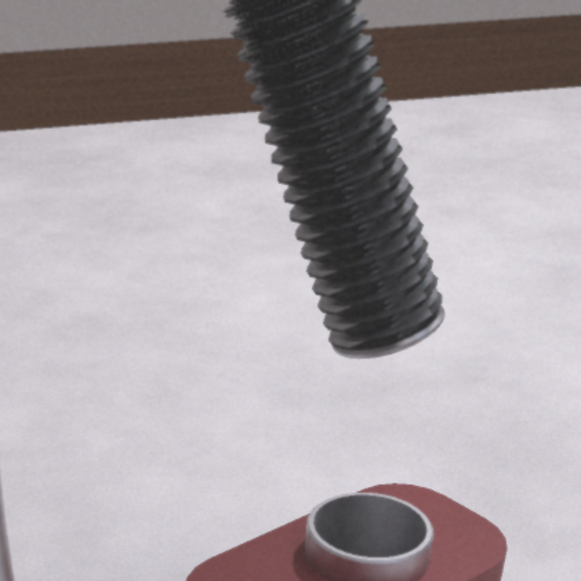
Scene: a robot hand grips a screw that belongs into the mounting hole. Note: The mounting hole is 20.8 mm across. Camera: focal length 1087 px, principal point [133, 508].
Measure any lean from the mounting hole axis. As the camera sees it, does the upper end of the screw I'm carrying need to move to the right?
Yes

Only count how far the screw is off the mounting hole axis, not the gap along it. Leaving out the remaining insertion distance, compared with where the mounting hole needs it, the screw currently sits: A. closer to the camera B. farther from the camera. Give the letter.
B

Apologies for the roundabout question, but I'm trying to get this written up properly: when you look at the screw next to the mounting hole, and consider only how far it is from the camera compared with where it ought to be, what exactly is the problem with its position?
It's too far from the camera
